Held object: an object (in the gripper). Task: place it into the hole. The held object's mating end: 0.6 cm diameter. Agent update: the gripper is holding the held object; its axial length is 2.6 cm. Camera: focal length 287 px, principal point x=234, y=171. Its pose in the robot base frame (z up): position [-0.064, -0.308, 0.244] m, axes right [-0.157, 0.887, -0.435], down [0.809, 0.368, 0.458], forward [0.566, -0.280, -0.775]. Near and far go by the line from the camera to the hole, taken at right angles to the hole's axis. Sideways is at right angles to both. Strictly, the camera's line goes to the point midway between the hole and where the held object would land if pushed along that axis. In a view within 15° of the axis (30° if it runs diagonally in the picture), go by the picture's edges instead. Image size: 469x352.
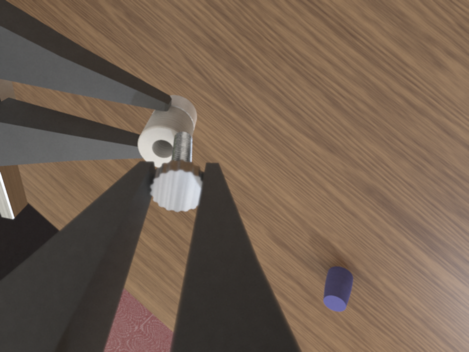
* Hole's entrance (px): x=162, y=149
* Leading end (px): x=183, y=138
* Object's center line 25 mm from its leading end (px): x=179, y=188
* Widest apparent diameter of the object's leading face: 18 px
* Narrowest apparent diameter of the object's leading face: 15 px
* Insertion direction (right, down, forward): [0.01, -0.59, 0.80]
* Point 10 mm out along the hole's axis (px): x=156, y=166
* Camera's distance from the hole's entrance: 10.1 cm
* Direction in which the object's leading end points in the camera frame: [-0.10, -0.61, 0.79]

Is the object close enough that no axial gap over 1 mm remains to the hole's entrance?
Yes
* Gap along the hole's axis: 0.5 mm
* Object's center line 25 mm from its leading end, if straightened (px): x=168, y=187
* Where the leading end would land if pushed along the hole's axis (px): x=183, y=138

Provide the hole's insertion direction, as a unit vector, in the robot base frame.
[-0.03, -0.43, -0.90]

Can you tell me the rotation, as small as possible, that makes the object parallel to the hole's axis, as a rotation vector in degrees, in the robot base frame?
[6, 0, 0]

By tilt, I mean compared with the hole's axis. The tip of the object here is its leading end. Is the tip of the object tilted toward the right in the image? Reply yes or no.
no

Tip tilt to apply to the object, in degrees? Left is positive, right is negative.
-6°

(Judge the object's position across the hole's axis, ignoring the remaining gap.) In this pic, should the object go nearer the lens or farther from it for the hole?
Farther

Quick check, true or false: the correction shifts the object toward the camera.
False
